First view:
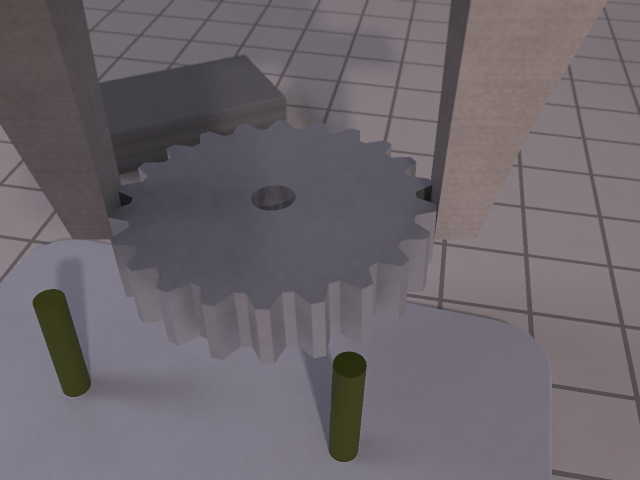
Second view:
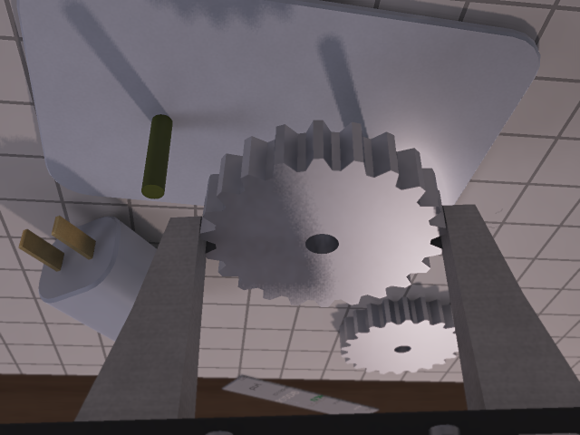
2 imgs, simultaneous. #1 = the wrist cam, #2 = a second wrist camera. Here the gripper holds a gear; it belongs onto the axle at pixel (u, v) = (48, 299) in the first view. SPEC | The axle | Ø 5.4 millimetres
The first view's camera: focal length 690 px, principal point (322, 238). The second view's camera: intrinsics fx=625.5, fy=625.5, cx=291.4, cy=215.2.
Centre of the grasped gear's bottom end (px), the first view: (277, 248)
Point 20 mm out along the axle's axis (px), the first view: (18, 206)
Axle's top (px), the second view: (152, 192)
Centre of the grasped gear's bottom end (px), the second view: (321, 206)
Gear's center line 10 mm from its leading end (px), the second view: (322, 243)
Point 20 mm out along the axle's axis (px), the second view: (143, 264)
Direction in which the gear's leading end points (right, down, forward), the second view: [0.02, -0.77, 0.63]
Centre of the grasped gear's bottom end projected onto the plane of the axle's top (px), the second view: (319, 172)
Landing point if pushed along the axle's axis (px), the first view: (278, 291)
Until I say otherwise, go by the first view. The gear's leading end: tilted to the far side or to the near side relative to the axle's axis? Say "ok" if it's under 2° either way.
Near side
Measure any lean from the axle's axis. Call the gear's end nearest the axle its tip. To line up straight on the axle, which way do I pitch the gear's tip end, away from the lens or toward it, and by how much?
Away from the lens, 2.9°
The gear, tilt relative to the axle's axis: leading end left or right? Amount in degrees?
Right, 2.1°
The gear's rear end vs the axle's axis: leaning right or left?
Left
